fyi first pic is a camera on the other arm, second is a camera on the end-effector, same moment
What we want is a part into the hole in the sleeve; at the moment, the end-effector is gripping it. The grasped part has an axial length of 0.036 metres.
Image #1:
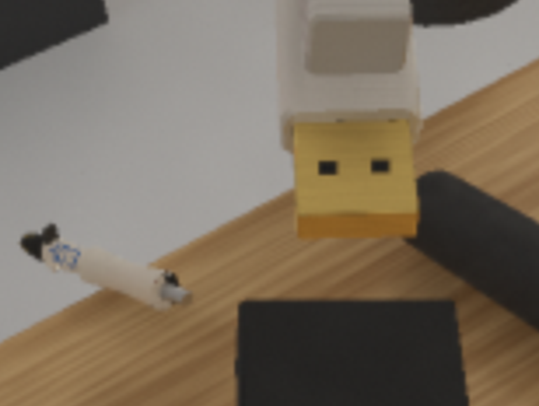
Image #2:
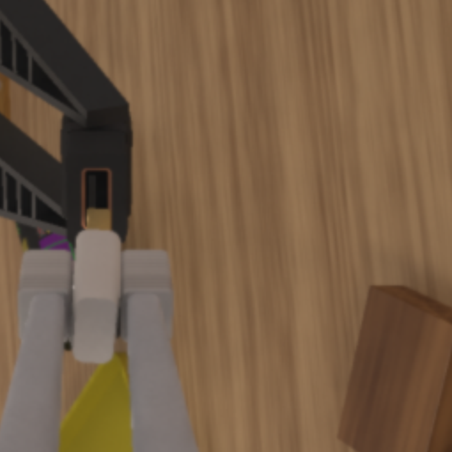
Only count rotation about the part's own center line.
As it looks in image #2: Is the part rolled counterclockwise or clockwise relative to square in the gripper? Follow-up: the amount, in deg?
clockwise, 3.9°

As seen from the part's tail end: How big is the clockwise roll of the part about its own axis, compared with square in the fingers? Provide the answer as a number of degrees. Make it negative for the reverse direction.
3.9

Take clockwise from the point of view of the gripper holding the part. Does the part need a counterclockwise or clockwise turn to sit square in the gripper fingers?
counterclockwise

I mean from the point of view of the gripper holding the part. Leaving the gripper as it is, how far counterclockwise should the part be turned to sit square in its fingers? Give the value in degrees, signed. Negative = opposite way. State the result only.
3.9
